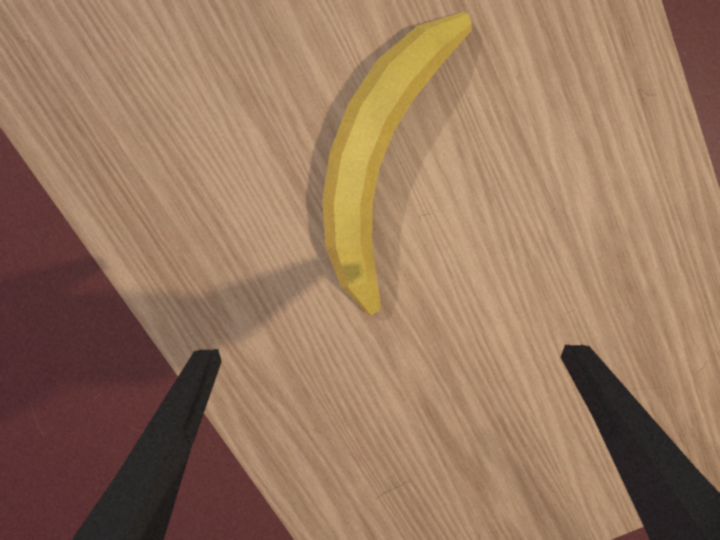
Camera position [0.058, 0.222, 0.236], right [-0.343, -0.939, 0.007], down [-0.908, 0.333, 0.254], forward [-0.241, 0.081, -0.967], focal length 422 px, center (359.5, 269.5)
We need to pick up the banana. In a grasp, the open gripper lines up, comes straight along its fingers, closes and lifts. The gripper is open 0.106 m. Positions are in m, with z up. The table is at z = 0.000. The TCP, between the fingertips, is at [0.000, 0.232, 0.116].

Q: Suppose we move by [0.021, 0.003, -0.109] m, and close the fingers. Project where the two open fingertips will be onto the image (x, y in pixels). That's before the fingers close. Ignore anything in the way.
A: [260, 234] and [453, 231]

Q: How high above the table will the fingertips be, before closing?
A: 0.007 m

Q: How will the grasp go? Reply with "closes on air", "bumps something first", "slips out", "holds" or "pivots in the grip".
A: holds
